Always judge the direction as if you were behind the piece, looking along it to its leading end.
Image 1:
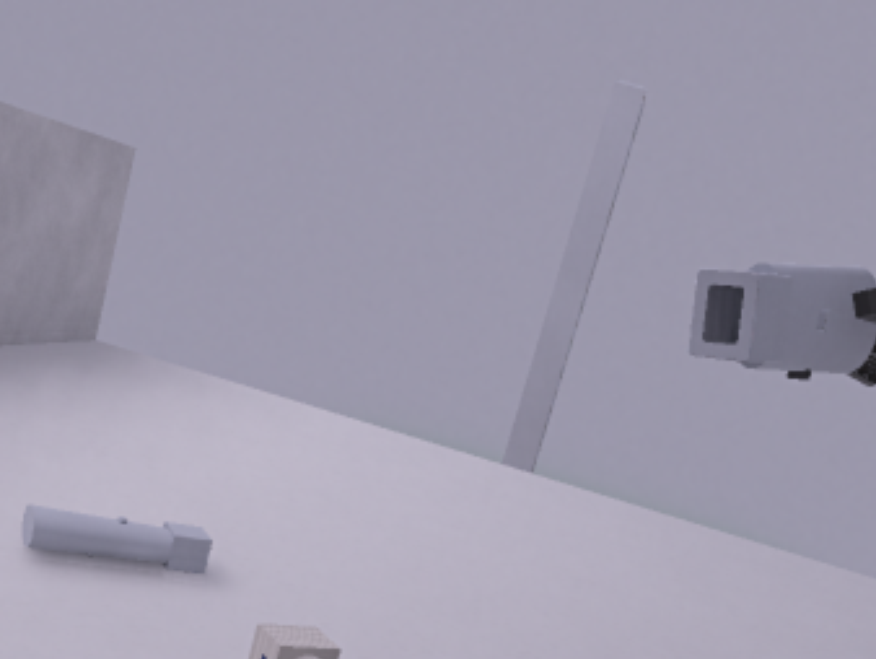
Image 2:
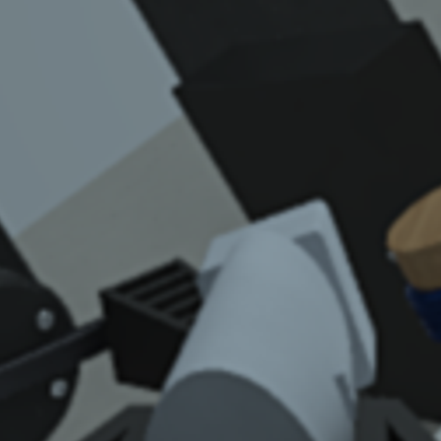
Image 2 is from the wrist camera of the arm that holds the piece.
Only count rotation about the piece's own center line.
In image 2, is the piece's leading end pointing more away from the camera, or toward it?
away
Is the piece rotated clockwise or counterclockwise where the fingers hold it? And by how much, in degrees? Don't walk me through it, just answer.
counterclockwise, 19 degrees
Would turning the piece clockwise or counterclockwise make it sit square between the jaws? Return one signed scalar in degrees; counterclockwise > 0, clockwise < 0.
-19
